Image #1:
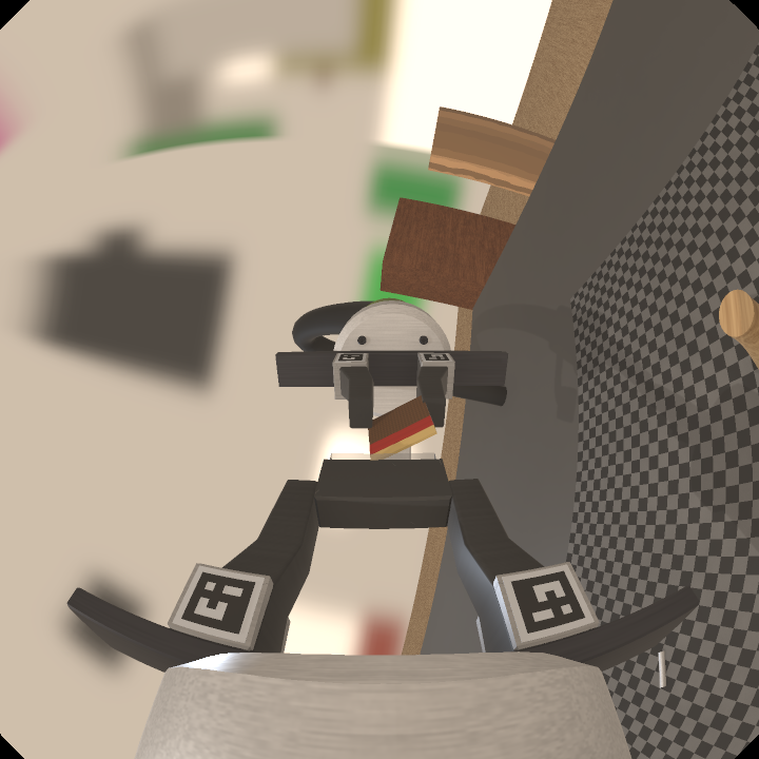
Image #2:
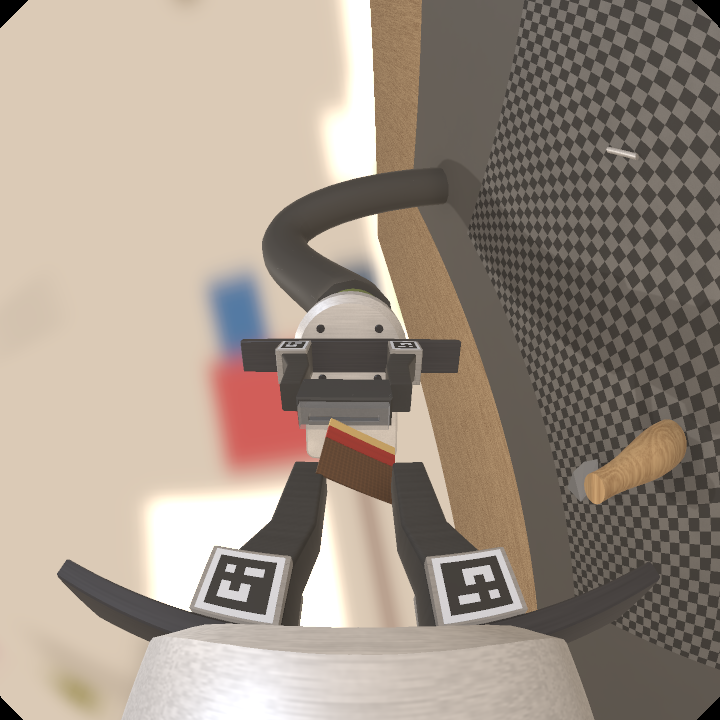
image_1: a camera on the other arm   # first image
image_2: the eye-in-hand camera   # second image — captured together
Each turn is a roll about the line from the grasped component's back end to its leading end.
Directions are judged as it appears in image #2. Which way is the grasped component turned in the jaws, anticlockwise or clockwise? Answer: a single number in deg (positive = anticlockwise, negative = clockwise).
-28.2
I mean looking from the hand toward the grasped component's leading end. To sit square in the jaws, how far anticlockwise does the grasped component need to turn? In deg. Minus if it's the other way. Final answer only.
28.2
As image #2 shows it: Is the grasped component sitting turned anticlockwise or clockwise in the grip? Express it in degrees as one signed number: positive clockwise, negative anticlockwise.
28.2
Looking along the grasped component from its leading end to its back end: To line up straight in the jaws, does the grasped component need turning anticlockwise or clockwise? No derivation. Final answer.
clockwise
